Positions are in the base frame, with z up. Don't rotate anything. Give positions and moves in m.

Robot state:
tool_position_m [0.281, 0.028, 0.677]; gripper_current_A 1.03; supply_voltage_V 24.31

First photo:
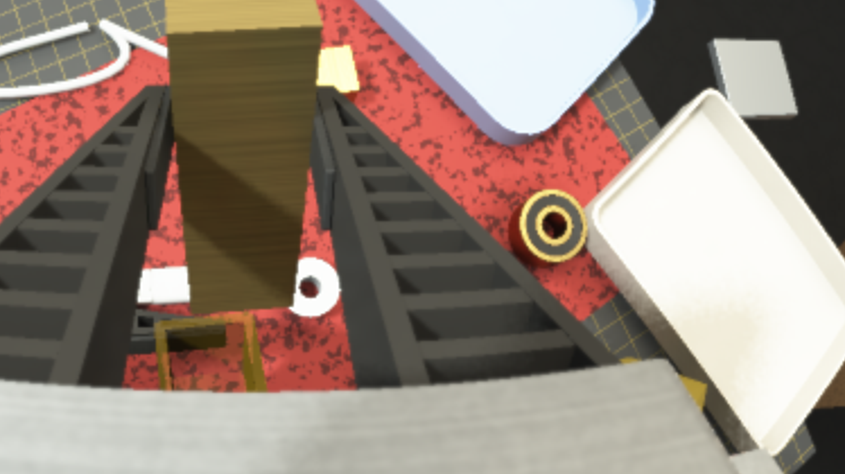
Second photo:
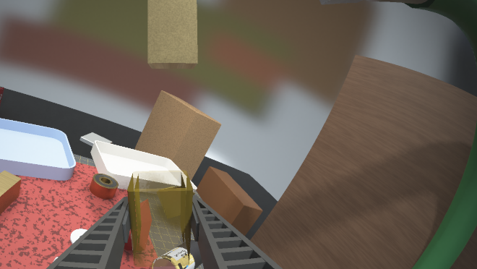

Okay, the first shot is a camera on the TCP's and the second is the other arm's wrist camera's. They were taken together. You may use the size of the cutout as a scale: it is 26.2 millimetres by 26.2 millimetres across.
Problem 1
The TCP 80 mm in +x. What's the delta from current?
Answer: [0.080, 0.000, 0.000]
